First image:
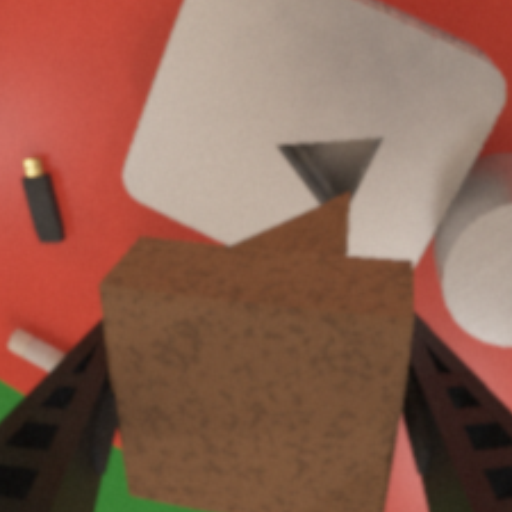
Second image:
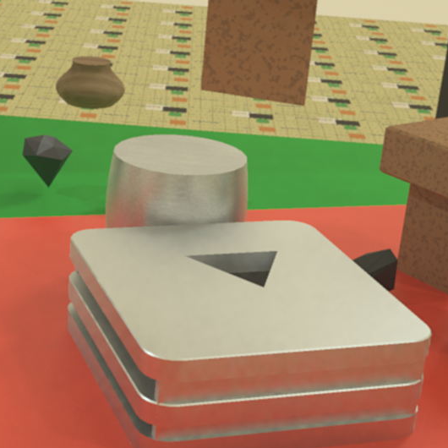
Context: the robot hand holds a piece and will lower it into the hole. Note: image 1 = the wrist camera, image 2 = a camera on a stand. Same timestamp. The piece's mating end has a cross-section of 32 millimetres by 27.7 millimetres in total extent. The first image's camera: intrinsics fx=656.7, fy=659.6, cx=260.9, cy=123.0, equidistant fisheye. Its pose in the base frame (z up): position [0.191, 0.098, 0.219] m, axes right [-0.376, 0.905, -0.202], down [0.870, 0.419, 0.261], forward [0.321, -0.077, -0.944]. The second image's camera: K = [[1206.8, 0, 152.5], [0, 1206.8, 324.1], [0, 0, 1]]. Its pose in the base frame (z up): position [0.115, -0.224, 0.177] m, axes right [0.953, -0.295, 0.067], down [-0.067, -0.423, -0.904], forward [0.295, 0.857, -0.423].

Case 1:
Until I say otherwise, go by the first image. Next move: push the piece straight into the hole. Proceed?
Not yet. Roll the piece 22° clockwise, as seen from its tail end. Then guide it straight in.
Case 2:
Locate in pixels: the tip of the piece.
[306, 254]
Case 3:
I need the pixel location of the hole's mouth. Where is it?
[332, 171]
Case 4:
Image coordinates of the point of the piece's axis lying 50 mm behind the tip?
[260, 394]
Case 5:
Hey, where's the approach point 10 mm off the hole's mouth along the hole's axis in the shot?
[328, 182]
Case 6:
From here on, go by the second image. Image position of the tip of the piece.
[260, 91]
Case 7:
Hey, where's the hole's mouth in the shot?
[241, 264]
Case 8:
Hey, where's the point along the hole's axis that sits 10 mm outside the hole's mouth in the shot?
[245, 235]
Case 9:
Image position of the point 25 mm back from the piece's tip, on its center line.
[269, 7]
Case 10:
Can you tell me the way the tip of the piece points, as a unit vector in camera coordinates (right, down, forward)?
[-0.07, 0.90, 0.42]
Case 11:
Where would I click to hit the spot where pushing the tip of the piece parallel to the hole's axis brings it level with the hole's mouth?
[242, 264]
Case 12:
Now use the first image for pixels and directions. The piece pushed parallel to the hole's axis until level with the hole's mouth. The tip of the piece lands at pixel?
[331, 171]
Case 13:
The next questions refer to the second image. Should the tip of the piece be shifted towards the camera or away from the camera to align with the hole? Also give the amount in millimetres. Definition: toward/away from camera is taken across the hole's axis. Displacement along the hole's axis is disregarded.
0.0 mm
